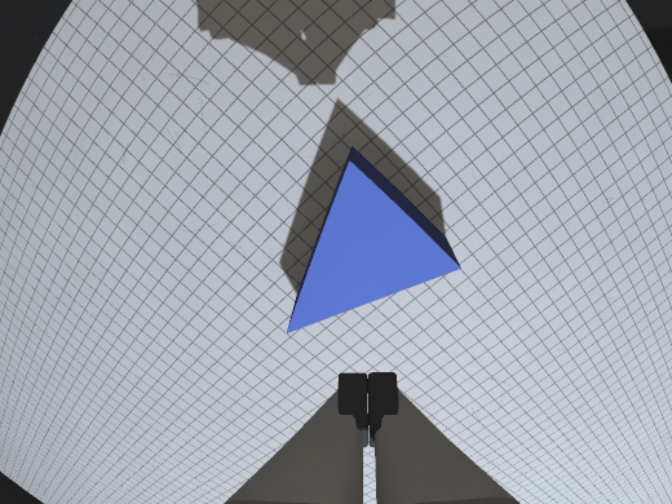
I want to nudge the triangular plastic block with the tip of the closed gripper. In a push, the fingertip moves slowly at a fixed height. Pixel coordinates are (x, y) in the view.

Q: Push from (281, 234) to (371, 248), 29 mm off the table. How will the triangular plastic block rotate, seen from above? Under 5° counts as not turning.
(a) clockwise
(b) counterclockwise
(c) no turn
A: c
